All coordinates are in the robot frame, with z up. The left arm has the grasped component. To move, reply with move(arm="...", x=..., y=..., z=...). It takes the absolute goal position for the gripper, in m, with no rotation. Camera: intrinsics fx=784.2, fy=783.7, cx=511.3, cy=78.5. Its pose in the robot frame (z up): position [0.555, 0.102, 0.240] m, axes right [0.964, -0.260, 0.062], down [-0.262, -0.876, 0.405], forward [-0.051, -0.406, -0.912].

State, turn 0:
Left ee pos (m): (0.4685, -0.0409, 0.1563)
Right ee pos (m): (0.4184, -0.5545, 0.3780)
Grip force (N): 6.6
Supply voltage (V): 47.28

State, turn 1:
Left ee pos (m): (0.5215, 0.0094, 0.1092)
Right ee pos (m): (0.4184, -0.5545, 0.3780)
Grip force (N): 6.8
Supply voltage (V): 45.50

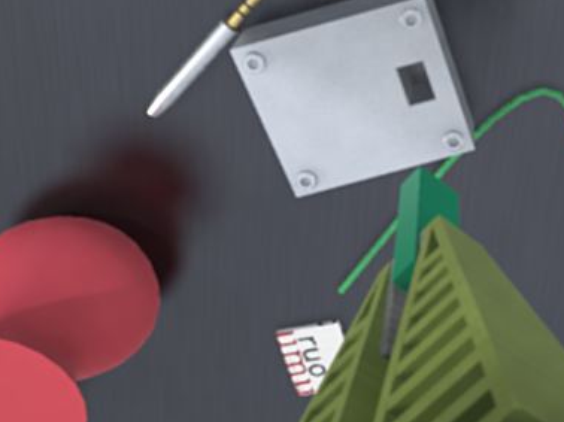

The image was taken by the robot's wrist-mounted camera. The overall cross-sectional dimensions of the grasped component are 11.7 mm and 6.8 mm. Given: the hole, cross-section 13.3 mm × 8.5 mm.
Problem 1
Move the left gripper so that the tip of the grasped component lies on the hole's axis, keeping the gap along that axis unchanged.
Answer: move(arm="left", x=0.5148, y=0.0093, z=0.1092)
